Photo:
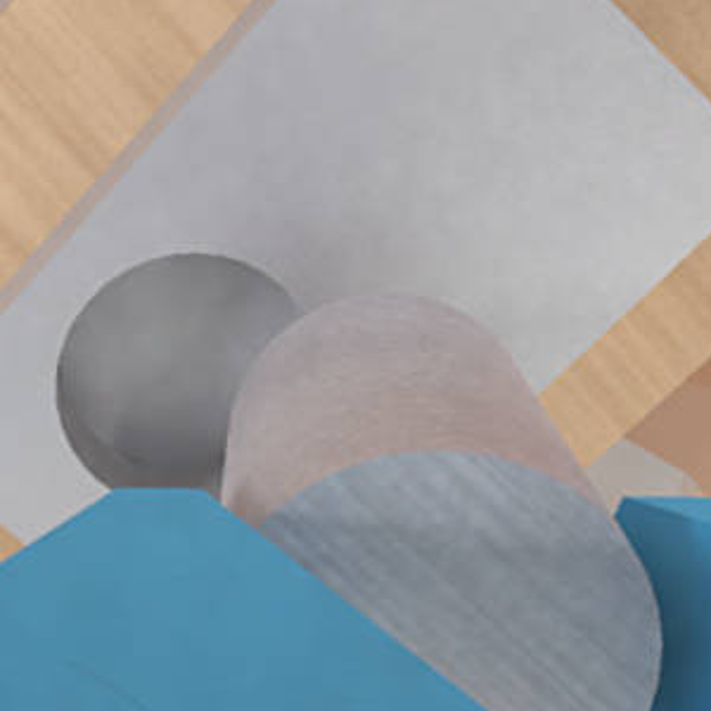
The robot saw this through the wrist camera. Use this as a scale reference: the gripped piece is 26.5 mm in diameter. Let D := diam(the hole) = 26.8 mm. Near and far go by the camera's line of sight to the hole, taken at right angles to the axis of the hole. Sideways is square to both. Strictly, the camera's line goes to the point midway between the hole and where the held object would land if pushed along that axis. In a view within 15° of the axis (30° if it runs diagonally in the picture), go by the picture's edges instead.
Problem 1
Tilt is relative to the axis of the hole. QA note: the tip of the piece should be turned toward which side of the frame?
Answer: Left
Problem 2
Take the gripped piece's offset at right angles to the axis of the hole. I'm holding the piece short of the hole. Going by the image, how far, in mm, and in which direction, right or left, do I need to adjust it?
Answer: 14 mm, left
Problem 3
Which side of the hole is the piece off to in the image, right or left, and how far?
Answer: Right, 14 mm
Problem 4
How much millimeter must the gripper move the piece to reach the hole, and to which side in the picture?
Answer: 14 mm to the left
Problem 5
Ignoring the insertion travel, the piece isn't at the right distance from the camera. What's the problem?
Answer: It's too far from the camera.
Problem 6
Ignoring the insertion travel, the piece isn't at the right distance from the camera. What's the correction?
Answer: Bring it closer to the camera.
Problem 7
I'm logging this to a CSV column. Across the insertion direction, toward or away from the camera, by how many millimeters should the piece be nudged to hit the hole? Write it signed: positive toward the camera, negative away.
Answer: 8
